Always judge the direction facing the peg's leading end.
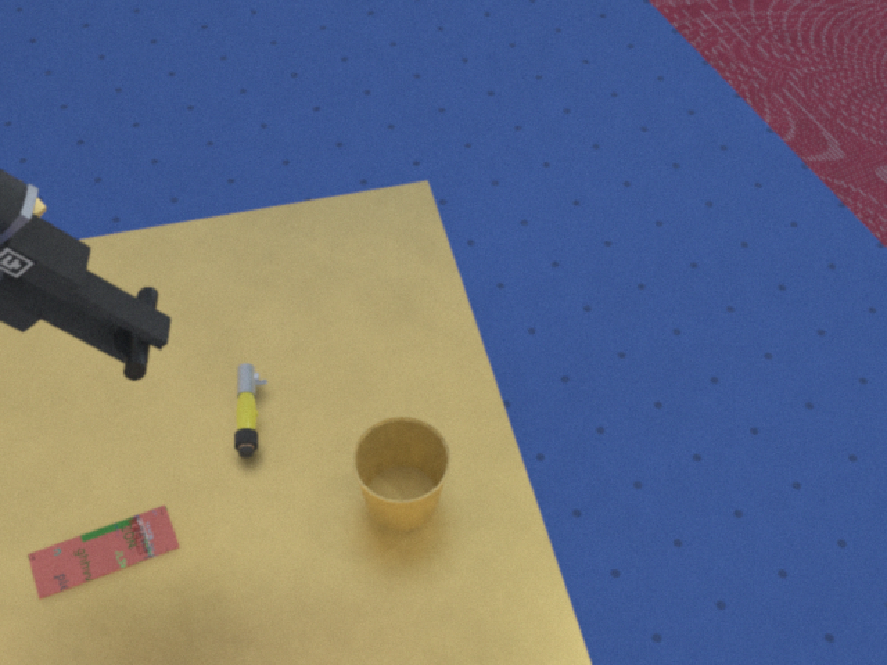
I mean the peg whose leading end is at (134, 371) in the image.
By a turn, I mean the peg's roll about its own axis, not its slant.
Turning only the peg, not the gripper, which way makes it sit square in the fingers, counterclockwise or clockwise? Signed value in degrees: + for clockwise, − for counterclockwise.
24

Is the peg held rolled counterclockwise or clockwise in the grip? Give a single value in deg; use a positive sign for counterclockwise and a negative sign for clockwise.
24
